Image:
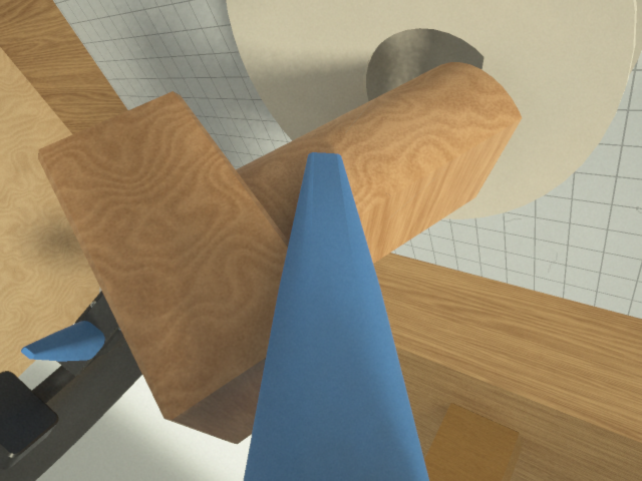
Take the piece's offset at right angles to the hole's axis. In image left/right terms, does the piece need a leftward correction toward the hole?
Yes
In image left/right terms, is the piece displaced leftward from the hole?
No
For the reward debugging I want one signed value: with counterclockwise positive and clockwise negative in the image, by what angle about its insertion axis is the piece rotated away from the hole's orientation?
-13°
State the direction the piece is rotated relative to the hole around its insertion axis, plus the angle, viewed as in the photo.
clockwise, 13°
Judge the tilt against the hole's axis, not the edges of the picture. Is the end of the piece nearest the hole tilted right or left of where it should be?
right
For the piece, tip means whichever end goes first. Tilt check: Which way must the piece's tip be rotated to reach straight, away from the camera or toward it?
The tip must be rotated 9° away from the camera.
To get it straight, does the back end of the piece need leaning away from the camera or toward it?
Toward the camera
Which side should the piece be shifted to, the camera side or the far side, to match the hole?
The far side, 6.4 mm.
